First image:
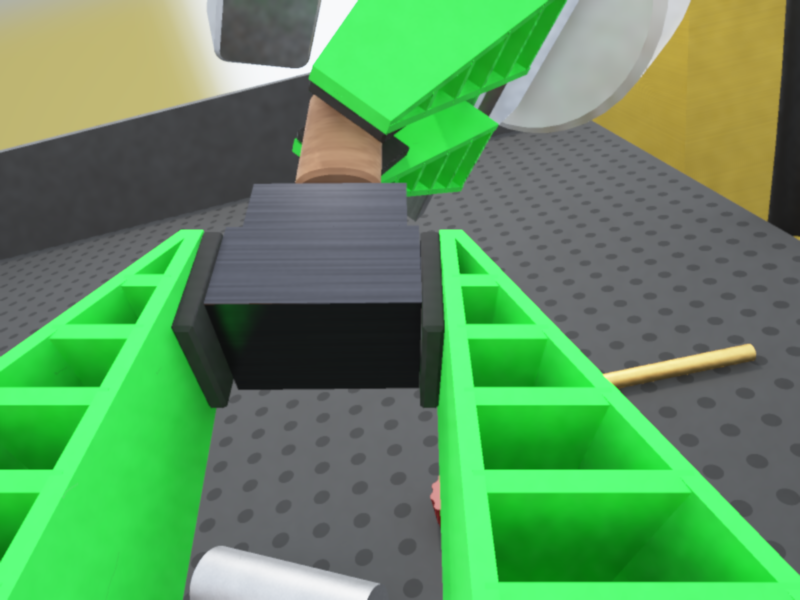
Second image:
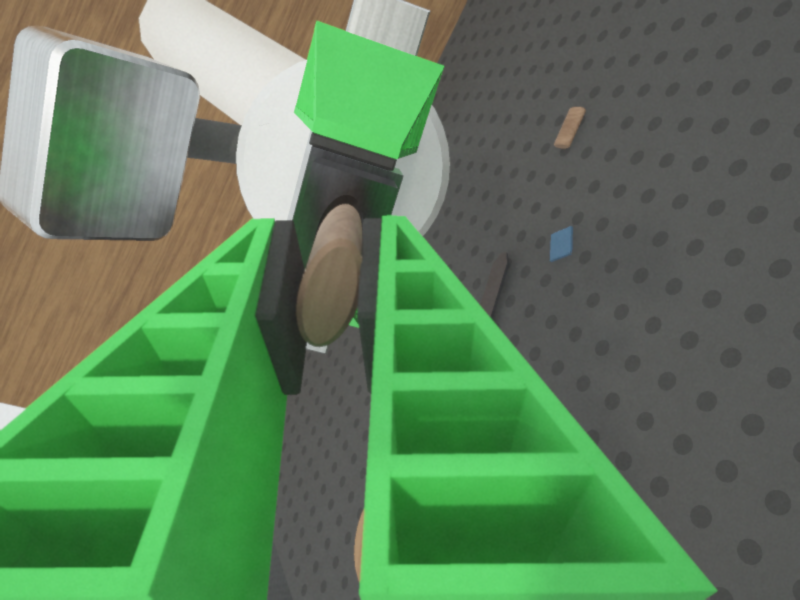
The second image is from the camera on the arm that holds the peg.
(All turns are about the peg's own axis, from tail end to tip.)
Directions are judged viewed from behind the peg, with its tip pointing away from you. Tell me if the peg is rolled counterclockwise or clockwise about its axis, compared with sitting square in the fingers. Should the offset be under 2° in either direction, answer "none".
Clockwise
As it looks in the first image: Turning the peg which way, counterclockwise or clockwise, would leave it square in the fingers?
Clockwise
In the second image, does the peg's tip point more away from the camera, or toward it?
Away
